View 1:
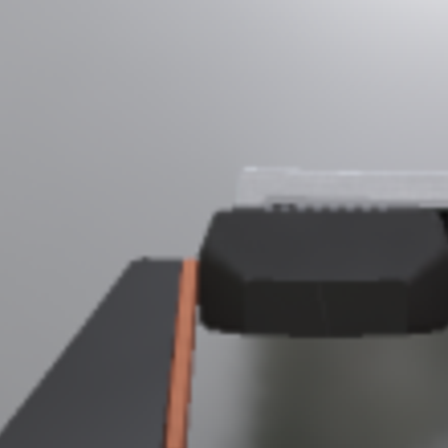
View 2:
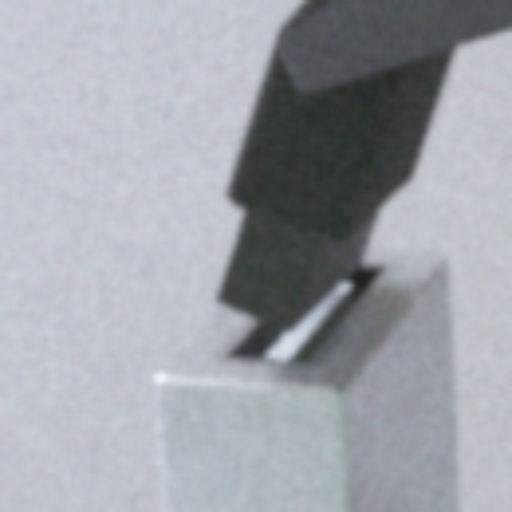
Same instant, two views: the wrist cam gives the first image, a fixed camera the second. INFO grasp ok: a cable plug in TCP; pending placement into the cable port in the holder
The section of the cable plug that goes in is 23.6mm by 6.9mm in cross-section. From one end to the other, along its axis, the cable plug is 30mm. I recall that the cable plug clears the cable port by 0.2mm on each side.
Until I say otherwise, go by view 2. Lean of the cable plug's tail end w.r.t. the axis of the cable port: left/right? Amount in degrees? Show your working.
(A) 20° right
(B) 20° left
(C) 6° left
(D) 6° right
Leading end at [291, 284]
10 mm back along its center line: [326, 177]
If it were straight, that would be at [285, 172]
The difference has a component of 40.8 px right
At about 11.74 px/mm, that's 40.8 / 11.74 = 3.5 mm
Its tail end leans asin(3.5 / 10) = 20° that way, so its leading end points left
Answer: A
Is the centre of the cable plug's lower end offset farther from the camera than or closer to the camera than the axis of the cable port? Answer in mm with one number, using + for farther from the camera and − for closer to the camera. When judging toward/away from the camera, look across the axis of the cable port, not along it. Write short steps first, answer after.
Leading end at [291, 284], cable port at [309, 310]
Gap along the axis ≈ 4.0 mm
Pushed straight in, it lands at [293, 328]
Its miss has a component of 16.3 px closer to the camera
Scale that way ≈ 4.12 px/mm
Offset = 16.3 / 4.12 = 4.0 mm
Answer: -4.0
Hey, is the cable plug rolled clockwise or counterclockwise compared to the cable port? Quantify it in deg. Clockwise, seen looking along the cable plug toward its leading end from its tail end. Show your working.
Across its leading end, its midline runs from [254, 269] to [328, 298]
Matched to the cable port, that would run from [254, 269] to [327, 299]
So it's rolled about 2° counterclockwise
Answer: Counterclockwise, 2°
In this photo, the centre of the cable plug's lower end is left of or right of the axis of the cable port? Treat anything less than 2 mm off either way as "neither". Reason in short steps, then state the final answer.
Leading end at [291, 284], cable port at [309, 310]
Gap along the axis ≈ 4.0 mm
Pushed straight in, it lands at [293, 328]
Its miss has a component of 16.8 px left
Scale that way ≈ 11.54 px/mm
Offset = 16.8 / 11.54 = 1.5 mm
Answer: neither
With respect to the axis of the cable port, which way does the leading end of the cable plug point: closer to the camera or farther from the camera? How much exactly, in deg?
0°
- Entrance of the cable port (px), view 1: [361, 233]
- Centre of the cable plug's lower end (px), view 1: [325, 230]
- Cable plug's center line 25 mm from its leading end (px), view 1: [325, 294]
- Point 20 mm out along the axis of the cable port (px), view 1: [348, 226]
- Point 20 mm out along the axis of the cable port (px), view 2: [298, 90]
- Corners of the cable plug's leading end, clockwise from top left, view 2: [214, 304], [291, 237], [361, 265], [291, 335]
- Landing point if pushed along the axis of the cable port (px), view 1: [329, 231]
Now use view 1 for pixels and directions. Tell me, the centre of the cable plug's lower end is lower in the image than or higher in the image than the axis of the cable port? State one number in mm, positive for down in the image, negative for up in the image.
-0.3
